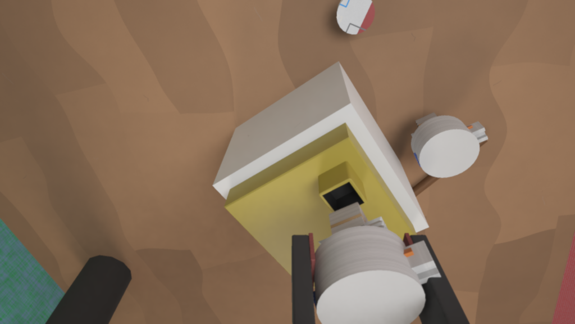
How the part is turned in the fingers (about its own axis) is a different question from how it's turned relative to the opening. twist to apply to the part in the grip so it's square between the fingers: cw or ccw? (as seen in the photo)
cw
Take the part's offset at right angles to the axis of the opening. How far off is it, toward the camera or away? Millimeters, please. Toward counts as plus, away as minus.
-4.9 mm
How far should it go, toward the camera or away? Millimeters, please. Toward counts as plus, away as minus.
+4.9 mm
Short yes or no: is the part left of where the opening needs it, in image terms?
No
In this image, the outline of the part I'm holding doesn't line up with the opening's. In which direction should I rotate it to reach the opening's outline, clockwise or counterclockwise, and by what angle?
Counterclockwise, 6°.
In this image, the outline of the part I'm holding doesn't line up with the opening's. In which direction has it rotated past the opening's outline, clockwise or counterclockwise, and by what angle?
Clockwise, 6°.
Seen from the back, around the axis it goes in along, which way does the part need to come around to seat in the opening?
Counterclockwise
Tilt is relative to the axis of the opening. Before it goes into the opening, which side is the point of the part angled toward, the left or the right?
It's angled toward the left.
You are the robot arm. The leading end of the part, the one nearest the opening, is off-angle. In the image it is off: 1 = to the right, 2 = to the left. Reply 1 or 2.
2
